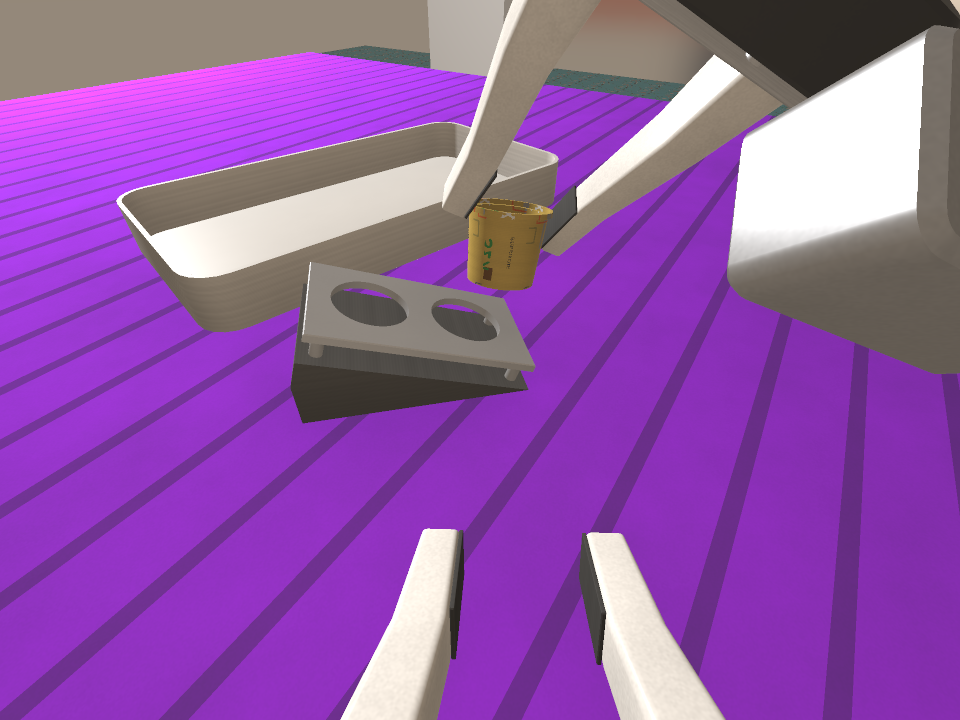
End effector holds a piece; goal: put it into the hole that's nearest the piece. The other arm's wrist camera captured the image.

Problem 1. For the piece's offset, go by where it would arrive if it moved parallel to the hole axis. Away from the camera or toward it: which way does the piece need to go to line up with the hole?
toward

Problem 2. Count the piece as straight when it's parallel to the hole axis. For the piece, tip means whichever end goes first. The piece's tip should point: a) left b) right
a

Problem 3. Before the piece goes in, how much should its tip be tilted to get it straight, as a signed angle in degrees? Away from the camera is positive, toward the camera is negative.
+7°

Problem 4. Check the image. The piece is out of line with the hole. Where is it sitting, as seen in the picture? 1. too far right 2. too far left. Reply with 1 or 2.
1

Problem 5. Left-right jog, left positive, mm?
7.2 mm

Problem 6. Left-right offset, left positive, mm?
-7.2 mm
